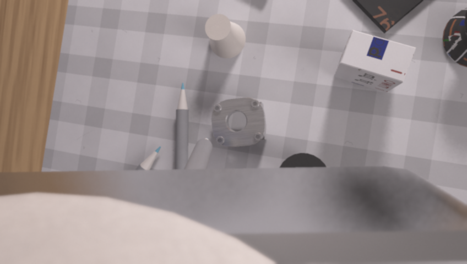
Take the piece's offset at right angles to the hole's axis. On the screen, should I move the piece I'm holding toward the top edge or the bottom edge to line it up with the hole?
top
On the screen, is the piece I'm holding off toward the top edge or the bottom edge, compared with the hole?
bottom
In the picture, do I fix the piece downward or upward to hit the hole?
Fix it upward in the picture.
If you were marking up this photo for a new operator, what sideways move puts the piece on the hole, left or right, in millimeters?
Right, 14 mm
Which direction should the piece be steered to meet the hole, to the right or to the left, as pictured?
It should be steered to the right.
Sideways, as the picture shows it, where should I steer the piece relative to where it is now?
Further right
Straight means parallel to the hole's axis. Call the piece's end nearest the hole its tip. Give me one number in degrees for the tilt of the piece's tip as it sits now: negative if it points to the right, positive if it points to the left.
+11.0°
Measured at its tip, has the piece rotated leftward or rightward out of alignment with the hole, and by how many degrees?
Leftward, 11.0°
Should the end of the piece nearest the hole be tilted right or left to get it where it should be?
right
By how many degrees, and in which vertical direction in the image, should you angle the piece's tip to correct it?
13.7° down
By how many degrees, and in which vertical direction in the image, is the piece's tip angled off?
13.7° up
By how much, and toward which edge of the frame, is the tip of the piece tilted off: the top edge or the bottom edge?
13.7° toward the top edge
